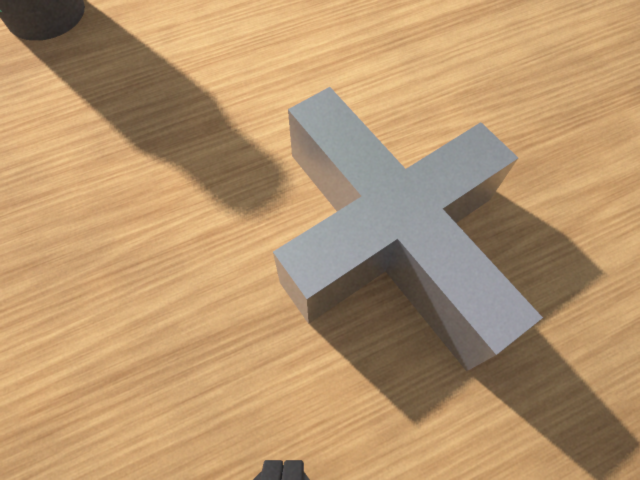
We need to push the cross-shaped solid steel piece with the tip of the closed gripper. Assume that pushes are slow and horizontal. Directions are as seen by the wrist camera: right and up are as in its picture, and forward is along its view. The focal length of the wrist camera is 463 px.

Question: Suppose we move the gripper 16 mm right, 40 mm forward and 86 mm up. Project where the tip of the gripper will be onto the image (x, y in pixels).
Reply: (334, 189)

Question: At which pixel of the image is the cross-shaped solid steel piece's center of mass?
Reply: (395, 222)

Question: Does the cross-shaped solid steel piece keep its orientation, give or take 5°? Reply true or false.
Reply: false

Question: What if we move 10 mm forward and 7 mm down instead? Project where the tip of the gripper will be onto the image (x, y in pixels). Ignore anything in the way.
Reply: (286, 478)
